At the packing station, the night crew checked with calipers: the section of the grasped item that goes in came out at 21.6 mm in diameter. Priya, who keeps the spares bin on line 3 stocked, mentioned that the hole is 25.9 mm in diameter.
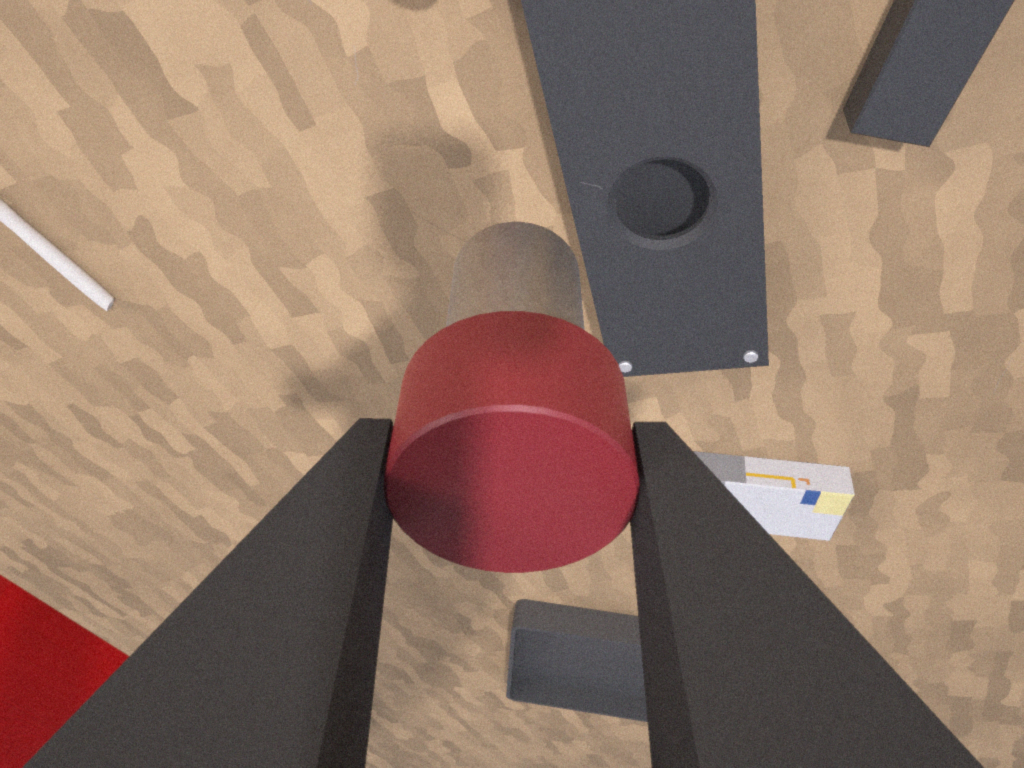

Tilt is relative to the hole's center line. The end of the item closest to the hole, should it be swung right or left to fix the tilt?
It should be swung right.
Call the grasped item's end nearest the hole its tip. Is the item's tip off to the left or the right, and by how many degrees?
The left, 7°
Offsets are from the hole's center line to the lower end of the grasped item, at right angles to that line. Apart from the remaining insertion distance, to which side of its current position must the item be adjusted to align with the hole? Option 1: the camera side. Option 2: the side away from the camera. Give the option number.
2
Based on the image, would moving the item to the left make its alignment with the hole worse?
Yes
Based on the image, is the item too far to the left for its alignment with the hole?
Yes
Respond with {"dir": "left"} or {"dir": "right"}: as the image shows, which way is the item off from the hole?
{"dir": "left"}
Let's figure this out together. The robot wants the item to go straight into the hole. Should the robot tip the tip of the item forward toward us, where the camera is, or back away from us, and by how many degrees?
Forward toward us, 5 degrees.
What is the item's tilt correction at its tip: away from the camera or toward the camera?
The tip needs 5° toward the camera.
